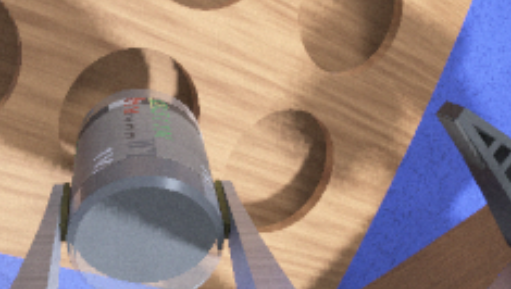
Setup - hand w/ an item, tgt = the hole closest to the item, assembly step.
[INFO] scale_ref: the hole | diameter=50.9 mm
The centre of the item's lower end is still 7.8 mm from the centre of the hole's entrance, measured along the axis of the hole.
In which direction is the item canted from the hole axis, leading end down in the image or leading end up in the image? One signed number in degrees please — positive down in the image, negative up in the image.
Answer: -7
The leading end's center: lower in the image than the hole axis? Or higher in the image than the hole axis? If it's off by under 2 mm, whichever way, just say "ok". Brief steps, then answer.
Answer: Leading end at (139, 144), hole at (131, 121)
Gap along the axis ≈ 7.8 mm
Pushed straight in, it lands at (130, 136)
Its miss has a component of 14.6 px down in the image
Scale that way ≈ 2.81 px/mm
Offset = 14.6 / 2.81 = 5.2 mm
Answer: Lower
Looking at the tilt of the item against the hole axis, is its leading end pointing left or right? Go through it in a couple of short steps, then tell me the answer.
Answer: Leading end at (139, 144)
50 mm back along its center line: (145, 230)
If it were straight, that would be at (208, 207)
The difference has a component of 58.5 px left
At about 3.44 px/mm, that's 58.5 / 3.44 = 17.0 mm
Its rear end leans asin(17.0 / 50) = 20° that way, so its leading end points right
Answer: Right
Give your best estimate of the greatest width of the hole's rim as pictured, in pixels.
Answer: 151 px
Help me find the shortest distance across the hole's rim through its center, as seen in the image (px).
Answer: 133 px
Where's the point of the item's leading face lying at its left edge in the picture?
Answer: (82, 141)
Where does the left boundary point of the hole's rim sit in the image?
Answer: (58, 130)
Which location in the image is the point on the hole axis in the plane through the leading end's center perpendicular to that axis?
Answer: (140, 129)
